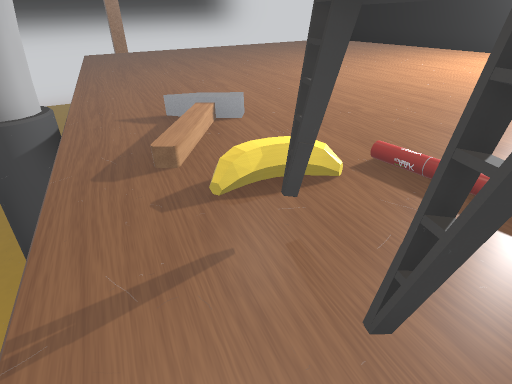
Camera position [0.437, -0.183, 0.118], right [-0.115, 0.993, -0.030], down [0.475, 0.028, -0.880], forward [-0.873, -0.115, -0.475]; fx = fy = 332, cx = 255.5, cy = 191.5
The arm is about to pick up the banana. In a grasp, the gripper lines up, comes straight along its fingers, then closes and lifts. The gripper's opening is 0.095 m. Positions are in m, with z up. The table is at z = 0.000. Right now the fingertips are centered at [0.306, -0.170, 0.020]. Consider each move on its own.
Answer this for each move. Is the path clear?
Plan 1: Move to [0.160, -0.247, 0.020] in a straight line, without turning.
No.
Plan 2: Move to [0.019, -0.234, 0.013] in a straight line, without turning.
No.
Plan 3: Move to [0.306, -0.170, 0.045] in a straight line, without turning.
Yes.
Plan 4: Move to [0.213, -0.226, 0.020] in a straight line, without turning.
No.
